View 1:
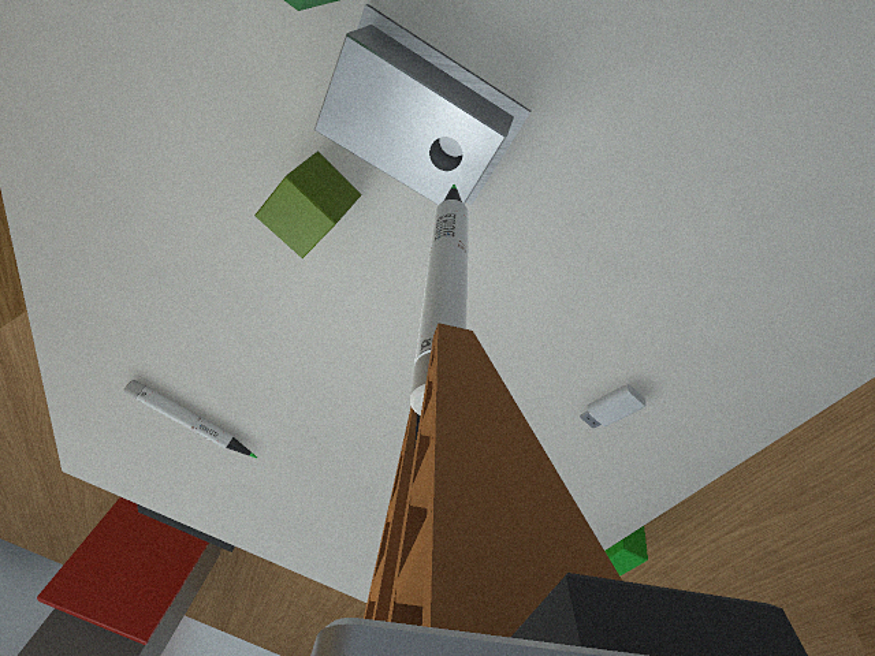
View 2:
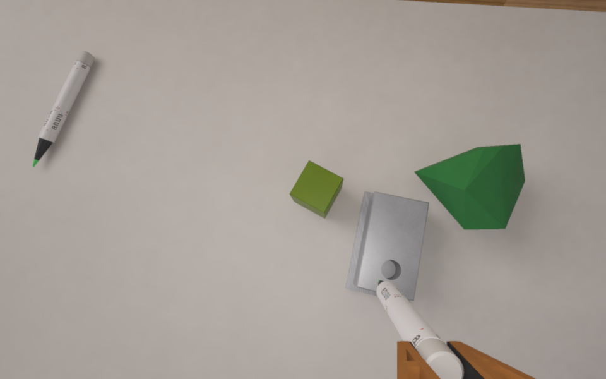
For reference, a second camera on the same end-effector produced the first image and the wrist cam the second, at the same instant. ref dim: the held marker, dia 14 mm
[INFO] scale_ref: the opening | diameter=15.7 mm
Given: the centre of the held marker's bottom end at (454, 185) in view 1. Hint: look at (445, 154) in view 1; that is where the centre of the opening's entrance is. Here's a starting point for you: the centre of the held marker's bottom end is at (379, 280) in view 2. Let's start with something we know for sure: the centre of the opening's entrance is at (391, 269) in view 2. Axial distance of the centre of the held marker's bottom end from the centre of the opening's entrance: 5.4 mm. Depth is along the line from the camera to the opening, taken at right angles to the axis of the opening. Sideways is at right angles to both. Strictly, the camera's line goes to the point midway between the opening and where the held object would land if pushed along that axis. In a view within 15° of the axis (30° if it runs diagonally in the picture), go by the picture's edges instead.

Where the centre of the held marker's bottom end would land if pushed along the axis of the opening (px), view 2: (378, 280)
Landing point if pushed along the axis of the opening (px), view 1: (456, 181)
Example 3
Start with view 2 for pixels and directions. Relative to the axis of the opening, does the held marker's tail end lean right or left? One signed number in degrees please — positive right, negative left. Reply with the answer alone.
+1
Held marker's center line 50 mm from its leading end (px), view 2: (393, 300)
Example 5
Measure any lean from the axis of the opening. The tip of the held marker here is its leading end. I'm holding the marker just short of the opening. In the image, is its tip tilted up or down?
Up
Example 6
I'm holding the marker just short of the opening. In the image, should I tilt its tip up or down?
Down
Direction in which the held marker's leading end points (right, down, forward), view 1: [0.07, -0.64, 0.77]
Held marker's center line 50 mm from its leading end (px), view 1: (450, 238)
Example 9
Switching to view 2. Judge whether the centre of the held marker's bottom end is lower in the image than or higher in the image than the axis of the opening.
Lower
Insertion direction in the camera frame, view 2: [0.08, 0.20, 0.98]
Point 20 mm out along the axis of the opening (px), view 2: (396, 270)
